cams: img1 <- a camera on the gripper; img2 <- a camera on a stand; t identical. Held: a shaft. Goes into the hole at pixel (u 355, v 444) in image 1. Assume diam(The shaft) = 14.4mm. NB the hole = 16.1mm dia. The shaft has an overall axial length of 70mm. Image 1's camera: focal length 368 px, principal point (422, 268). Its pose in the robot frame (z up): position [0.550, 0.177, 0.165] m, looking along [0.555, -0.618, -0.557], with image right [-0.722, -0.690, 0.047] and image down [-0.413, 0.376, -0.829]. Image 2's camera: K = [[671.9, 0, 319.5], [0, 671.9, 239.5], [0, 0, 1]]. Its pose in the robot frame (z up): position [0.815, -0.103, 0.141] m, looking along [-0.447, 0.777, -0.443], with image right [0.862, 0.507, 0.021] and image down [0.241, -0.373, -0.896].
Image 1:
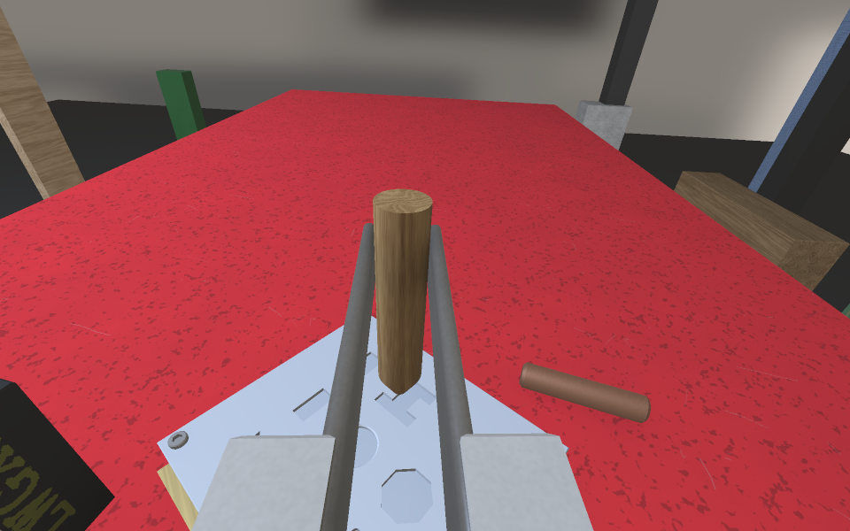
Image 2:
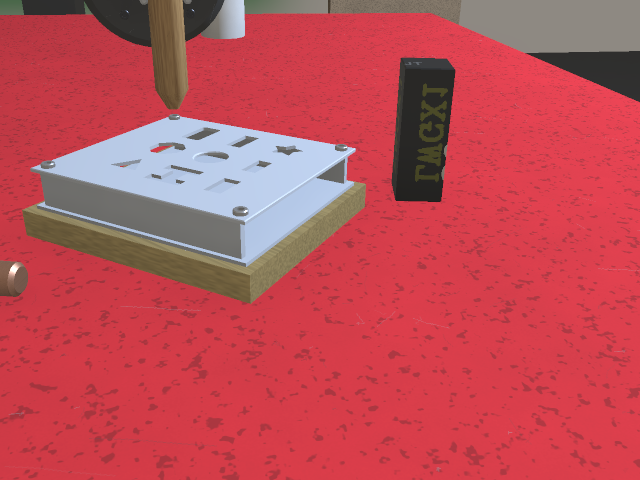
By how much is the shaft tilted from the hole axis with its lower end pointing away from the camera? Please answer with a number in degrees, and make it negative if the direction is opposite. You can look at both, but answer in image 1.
0

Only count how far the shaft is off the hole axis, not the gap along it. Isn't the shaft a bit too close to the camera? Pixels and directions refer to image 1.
No

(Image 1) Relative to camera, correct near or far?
Near

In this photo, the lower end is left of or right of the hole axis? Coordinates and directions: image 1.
right
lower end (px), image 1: (399, 388)
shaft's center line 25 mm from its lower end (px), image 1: (400, 336)
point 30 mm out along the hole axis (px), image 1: (350, 393)
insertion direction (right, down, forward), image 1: [-0.05, 0.83, 0.56]
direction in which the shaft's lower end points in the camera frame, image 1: [-0.05, 0.83, 0.56]
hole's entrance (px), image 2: (210, 156)
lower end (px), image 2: (173, 108)
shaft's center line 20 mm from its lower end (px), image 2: (169, 63)
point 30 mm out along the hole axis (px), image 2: (207, 94)
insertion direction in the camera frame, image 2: [-0.02, 0.90, 0.44]
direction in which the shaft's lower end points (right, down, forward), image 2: [-0.02, 0.90, 0.44]
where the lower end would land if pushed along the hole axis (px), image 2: (177, 162)
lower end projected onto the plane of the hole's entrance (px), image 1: (398, 431)
